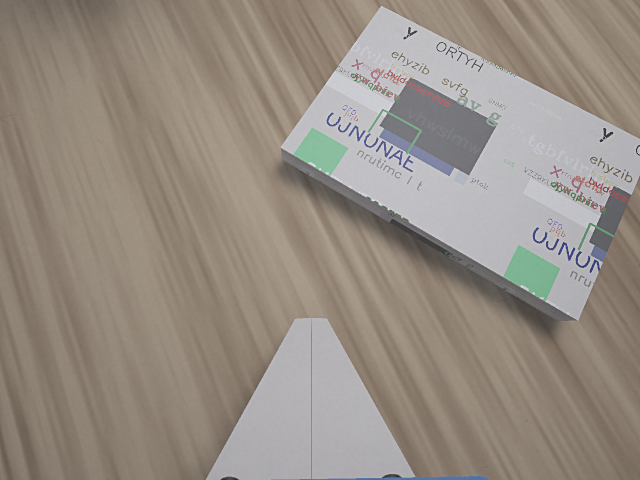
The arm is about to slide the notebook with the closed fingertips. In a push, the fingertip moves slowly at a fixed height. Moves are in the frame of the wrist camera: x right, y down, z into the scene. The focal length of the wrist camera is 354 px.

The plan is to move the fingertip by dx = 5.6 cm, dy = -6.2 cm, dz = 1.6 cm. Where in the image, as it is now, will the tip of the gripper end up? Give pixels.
(434, 179)

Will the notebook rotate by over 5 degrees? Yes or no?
No
